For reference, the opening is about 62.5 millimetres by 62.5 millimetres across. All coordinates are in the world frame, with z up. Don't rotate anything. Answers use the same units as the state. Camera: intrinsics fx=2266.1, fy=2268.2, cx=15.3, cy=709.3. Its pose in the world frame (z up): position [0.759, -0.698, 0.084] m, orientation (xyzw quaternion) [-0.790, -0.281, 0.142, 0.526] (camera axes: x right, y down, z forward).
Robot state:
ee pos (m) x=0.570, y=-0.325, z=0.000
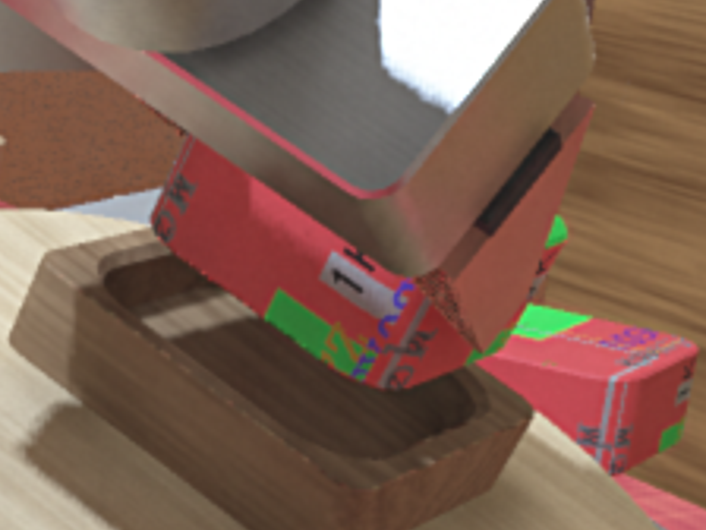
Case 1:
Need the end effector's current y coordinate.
-0.325
